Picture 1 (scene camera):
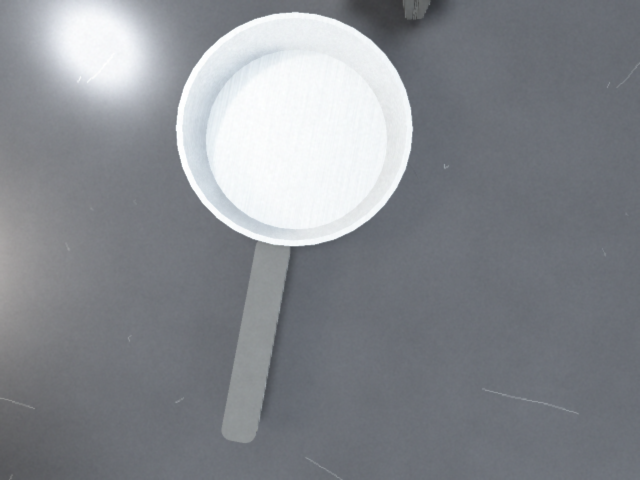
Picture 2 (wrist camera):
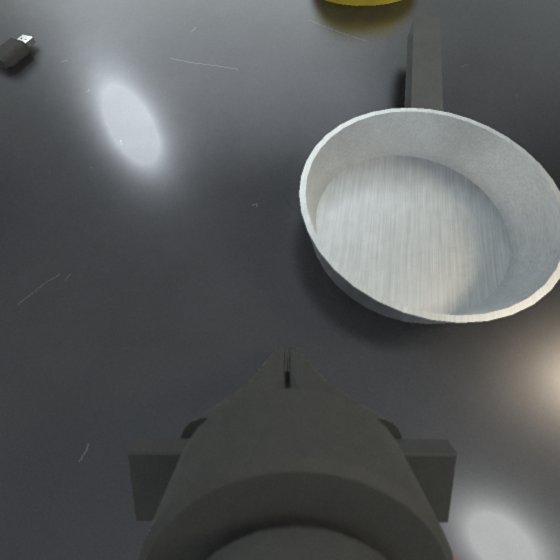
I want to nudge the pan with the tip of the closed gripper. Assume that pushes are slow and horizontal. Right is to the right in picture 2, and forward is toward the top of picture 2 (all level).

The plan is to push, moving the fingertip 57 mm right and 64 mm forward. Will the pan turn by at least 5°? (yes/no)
no
